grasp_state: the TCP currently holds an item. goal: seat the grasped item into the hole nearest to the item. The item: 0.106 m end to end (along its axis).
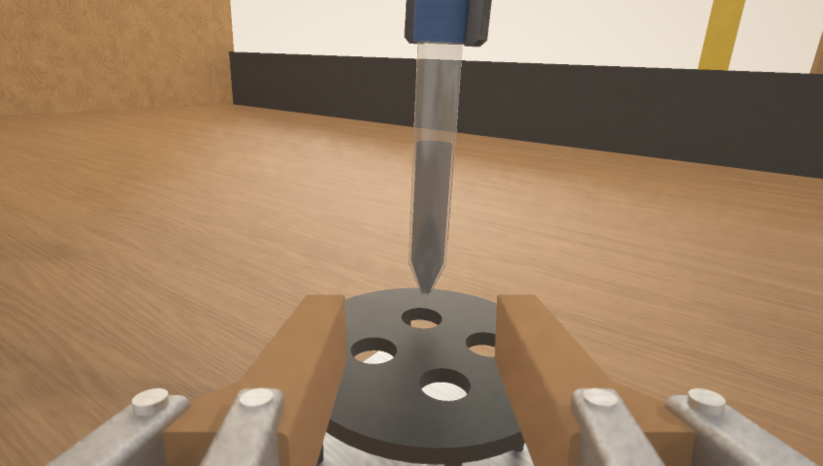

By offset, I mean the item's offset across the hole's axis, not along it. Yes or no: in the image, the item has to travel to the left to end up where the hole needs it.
Yes
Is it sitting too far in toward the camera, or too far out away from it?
Too far out away from it
